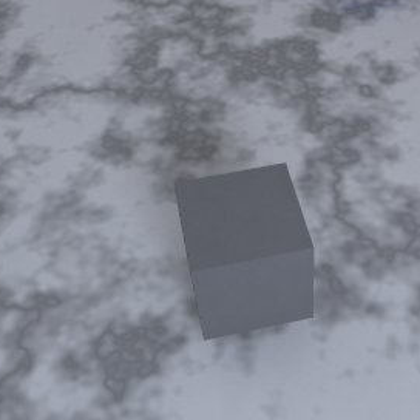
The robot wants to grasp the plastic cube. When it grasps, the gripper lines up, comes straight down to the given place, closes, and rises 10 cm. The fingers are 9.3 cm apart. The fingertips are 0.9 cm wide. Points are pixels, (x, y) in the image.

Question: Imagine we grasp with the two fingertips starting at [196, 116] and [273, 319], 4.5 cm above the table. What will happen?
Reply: The fingers miss it, and close on air.
